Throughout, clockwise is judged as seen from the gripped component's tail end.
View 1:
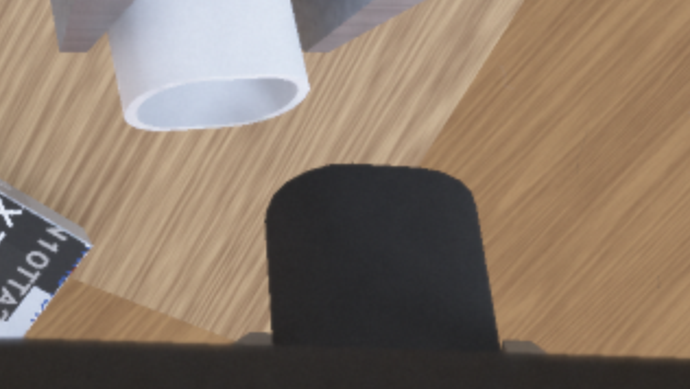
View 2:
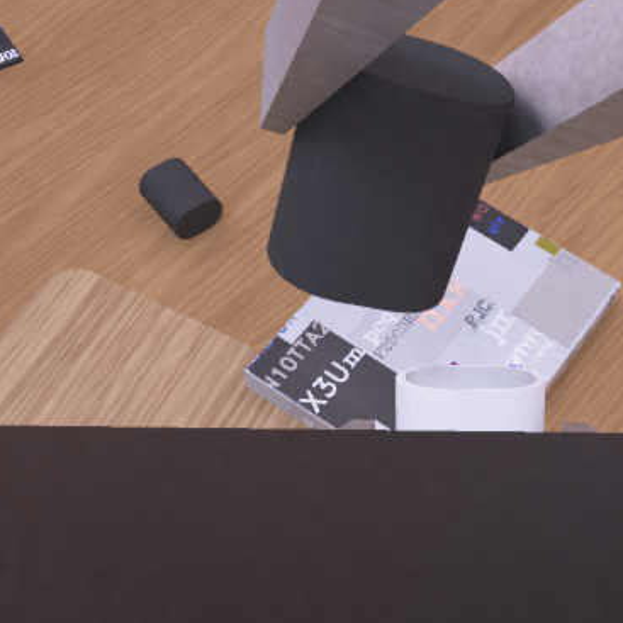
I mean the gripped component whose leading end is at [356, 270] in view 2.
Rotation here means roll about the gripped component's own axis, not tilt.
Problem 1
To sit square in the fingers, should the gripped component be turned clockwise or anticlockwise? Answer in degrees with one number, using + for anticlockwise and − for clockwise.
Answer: 10
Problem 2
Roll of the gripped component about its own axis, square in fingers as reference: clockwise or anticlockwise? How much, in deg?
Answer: Clockwise, 10 deg
